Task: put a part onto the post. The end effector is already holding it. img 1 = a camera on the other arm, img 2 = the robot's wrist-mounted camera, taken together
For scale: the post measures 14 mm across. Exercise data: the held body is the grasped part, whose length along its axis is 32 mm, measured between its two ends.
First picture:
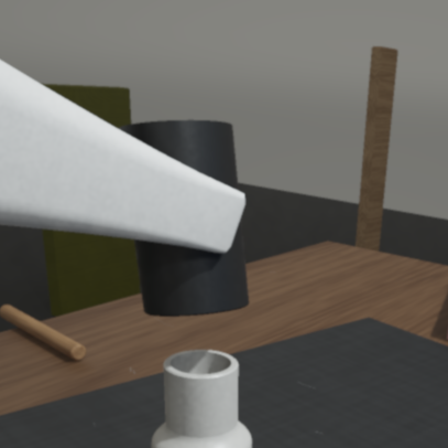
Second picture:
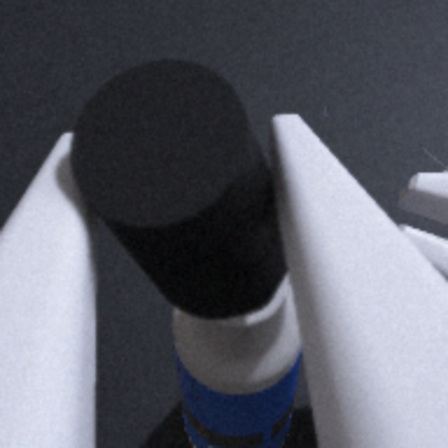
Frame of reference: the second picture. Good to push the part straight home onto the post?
No. Tilt the part's top 12° to the right and 3° away from the viewer, pivoting on its leading end. Move the part 2.3 mm to the right. Then guide it straight on.
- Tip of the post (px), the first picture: (201, 362)
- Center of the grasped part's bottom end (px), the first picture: (197, 308)
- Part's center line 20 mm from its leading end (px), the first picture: (184, 197)
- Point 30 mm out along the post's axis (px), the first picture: (198, 201)
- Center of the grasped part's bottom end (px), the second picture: (220, 246)
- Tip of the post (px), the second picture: (238, 276)
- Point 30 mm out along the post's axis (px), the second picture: (238, 171)
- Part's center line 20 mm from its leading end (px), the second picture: (183, 183)
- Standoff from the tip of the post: 10.0 mm
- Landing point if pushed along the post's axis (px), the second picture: (221, 276)
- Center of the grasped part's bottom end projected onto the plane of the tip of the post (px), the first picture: (198, 358)
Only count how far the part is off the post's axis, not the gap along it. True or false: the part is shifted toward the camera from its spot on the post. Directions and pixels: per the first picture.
False
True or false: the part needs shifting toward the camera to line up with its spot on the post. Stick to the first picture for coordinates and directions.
True
